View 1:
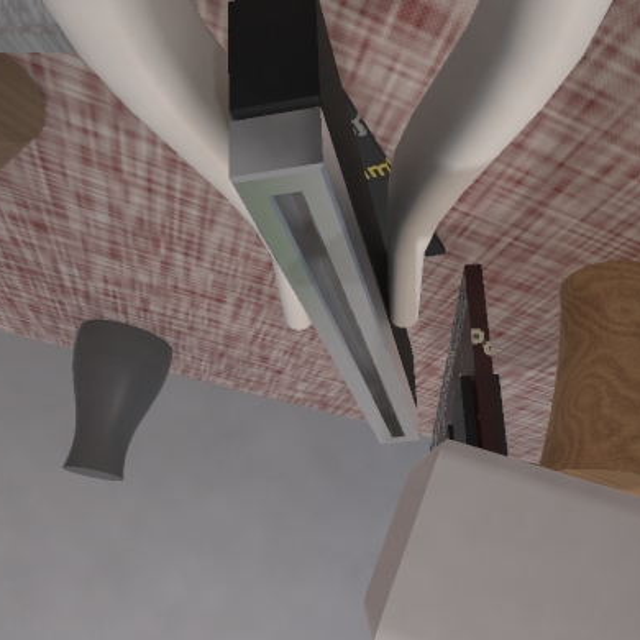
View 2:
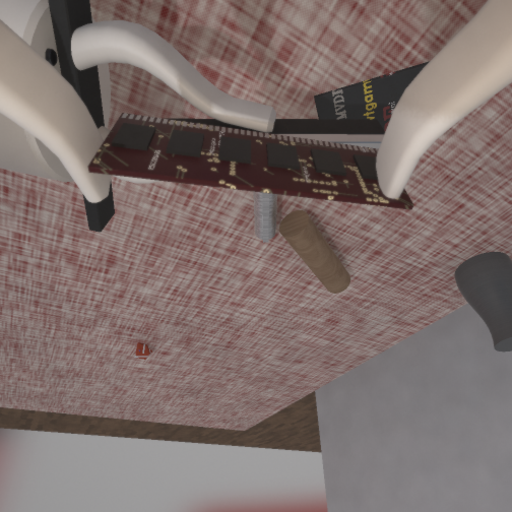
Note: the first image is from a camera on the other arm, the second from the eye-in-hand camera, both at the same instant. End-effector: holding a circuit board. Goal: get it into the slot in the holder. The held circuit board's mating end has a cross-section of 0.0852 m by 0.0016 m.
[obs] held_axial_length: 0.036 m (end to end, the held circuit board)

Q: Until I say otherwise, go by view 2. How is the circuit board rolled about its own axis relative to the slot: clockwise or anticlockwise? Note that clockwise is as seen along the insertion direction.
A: clockwise
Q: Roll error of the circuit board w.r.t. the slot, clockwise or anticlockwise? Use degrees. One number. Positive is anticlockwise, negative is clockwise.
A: -8
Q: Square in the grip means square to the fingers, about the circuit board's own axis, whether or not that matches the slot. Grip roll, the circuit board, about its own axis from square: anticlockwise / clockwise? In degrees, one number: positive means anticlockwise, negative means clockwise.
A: -8
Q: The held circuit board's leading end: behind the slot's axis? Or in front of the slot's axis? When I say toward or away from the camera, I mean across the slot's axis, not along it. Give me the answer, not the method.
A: in front
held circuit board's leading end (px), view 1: [440, 416]
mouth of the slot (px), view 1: [364, 364]
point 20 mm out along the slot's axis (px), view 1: [370, 479]
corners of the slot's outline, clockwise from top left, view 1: [275, 204], [301, 200], [403, 436], [391, 438]
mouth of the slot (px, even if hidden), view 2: [266, 154]
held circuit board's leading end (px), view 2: [258, 134]
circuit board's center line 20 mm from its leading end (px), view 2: [260, 161]
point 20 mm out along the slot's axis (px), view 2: [268, 180]
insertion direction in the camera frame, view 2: [-0.07, -0.69, 0.72]
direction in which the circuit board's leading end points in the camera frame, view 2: [-0.07, -0.69, 0.72]
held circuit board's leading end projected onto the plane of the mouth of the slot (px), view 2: [258, 121]
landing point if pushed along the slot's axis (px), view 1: [434, 349]
